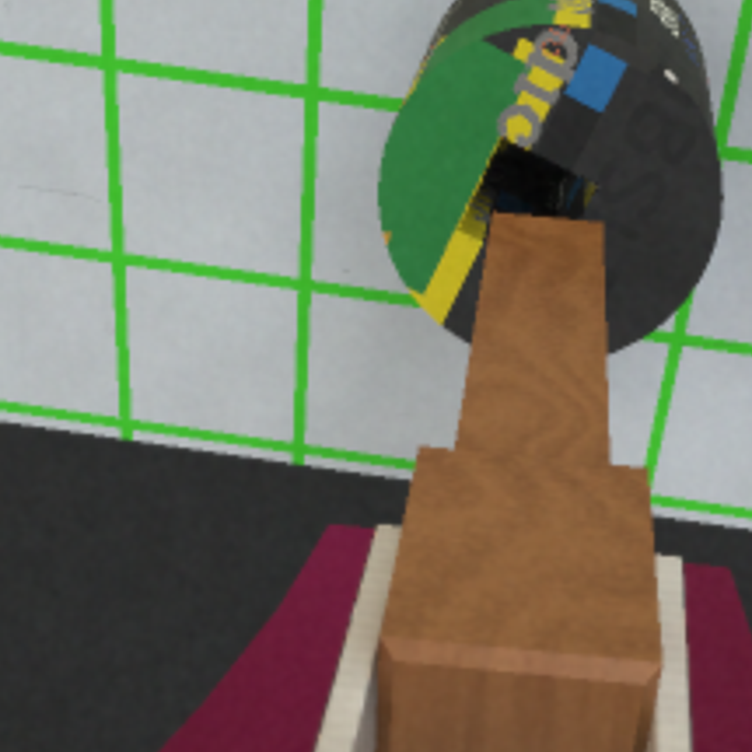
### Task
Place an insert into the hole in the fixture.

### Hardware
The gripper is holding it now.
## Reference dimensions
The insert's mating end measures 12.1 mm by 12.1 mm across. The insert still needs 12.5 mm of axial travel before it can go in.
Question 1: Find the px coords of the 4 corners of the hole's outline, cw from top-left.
(501, 137), (597, 186), (549, 276), (457, 230)
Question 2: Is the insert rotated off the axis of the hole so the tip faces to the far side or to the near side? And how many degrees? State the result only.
Far side, 1°
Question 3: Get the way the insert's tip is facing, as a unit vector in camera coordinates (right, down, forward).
[0.06, -0.57, 0.82]
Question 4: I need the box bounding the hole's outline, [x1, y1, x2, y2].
[457, 137, 597, 276]
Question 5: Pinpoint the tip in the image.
(542, 270)
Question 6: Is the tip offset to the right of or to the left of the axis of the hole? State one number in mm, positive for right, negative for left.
3
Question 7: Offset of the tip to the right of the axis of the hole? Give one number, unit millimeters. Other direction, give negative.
3
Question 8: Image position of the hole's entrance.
(526, 208)
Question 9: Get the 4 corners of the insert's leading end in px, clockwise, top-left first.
(492, 212), (602, 222), (589, 326), (484, 316)
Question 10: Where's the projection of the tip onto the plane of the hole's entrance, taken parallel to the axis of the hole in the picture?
(547, 229)
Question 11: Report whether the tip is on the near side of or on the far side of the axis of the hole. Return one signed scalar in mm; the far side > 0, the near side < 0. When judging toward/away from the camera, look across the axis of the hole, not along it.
2
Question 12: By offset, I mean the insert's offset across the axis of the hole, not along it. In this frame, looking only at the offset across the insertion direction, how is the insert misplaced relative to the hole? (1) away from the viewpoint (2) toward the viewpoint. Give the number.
1
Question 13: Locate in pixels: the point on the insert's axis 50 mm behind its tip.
(527, 492)
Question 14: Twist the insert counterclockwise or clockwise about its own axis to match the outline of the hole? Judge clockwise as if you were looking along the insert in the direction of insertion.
Clockwise
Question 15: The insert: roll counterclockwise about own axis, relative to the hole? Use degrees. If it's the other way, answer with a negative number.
21
